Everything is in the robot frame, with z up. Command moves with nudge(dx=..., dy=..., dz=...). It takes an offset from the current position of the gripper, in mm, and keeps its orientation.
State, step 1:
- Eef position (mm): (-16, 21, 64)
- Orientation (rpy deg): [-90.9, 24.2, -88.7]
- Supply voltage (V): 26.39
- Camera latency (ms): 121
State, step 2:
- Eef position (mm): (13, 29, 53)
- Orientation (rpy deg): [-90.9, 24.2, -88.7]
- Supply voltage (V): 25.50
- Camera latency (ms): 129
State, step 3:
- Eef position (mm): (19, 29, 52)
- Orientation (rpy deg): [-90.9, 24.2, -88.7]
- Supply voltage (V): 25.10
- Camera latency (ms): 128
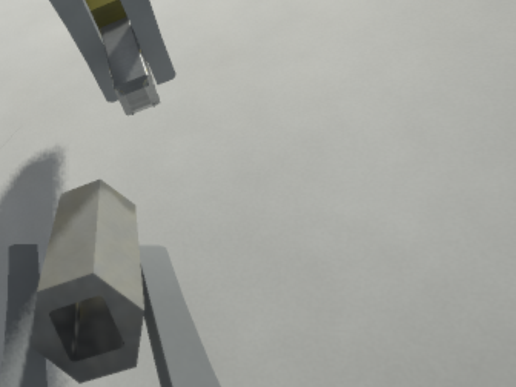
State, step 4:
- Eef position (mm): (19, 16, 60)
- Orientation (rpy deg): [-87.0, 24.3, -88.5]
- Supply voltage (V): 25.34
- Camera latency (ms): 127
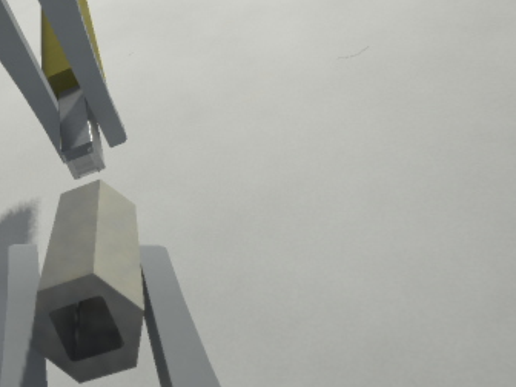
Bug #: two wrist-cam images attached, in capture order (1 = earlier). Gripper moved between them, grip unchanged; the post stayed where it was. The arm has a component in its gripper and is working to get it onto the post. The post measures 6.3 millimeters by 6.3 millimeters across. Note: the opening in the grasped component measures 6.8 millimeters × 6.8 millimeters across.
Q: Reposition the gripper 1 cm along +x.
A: nudge(dx=10, dy=0, dz=0)

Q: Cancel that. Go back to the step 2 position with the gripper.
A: nudge(dx=-6, dy=13, dz=-7)

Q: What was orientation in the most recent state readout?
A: [-87.0, 24.3, -88.5]
